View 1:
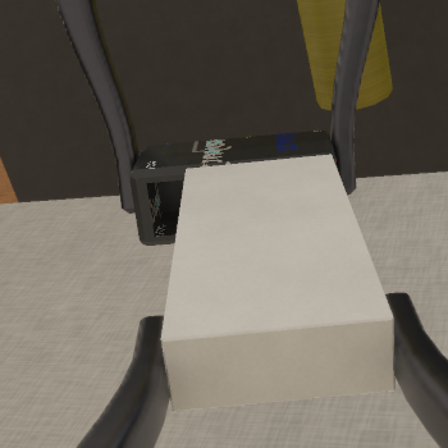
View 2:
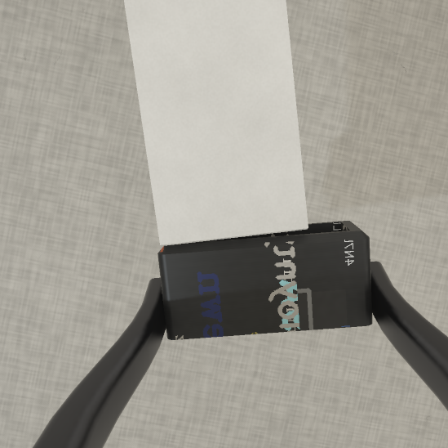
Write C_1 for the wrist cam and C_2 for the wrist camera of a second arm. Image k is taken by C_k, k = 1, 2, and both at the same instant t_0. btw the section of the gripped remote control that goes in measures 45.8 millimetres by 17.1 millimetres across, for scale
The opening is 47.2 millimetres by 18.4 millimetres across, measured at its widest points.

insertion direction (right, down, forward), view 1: [0.02, -0.39, 0.92]
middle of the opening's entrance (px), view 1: (222, 204)
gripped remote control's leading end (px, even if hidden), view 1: (260, 186)

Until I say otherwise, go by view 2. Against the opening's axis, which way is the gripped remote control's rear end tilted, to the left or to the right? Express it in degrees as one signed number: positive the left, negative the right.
2

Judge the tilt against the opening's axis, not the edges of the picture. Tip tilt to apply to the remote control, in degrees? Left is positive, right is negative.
+2°
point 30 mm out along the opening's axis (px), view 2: (267, 139)
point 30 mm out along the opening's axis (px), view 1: (218, 238)

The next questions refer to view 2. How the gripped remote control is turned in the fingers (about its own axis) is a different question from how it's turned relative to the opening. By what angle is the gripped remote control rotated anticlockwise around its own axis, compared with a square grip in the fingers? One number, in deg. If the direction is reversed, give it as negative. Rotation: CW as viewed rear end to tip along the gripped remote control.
0
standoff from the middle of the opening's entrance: 1 mm
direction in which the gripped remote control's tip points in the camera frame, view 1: [-0.02, -0.41, 0.91]

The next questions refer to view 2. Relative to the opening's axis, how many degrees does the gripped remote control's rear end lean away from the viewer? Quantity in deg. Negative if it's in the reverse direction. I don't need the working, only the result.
1

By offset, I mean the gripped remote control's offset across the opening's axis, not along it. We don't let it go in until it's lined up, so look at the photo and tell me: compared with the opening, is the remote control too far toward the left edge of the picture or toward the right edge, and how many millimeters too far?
Toward the left edge, 13 mm

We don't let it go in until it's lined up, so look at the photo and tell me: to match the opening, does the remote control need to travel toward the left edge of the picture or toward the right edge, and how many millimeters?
Toward the right edge, 13 mm
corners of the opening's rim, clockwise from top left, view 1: (146, 183), (293, 170), (298, 224), (154, 236)
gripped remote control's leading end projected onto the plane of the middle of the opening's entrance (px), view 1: (260, 185)
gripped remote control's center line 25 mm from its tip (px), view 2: (225, 155)
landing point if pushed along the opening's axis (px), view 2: (235, 237)
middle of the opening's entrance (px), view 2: (274, 231)

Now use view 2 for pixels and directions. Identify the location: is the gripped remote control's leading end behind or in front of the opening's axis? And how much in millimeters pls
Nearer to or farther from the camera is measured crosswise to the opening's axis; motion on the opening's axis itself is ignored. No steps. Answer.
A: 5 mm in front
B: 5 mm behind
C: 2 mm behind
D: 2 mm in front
A
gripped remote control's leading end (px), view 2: (235, 233)

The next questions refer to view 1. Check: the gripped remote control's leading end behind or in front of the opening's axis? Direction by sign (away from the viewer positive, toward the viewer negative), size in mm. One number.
-7

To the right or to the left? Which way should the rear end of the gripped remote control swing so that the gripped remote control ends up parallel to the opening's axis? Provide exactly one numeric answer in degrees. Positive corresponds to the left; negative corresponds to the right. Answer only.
2

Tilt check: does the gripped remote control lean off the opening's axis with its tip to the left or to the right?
left
